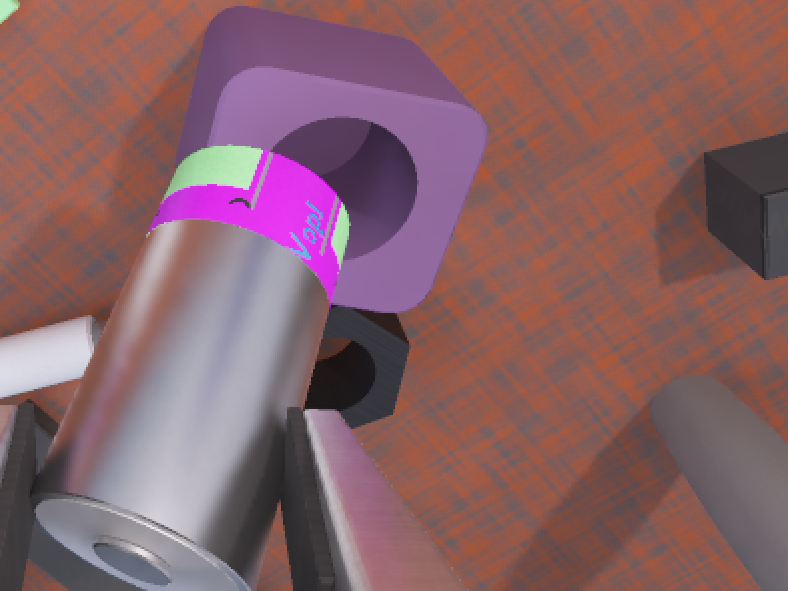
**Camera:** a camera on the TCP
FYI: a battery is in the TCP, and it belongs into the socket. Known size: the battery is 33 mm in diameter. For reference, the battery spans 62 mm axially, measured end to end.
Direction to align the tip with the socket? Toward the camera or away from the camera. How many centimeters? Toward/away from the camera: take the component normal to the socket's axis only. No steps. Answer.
Away, 1.38 cm

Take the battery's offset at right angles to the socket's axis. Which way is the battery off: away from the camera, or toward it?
toward

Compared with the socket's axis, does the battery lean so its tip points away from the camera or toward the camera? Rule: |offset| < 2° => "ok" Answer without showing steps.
Toward

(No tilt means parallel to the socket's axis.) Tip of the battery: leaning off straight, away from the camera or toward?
Toward

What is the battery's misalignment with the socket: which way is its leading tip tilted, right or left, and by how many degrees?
Right, 28 degrees

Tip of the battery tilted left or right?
Right
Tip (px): (259, 206)
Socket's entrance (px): (335, 191)
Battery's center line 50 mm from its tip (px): (163, 476)
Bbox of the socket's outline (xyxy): [254, 117, 417, 261]
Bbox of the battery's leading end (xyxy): [173, 144, 349, 262]
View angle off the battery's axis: 55°
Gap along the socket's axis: 1.95 cm
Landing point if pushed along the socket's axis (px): (247, 157)
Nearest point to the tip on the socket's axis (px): (357, 243)
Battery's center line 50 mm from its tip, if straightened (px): (308, 405)
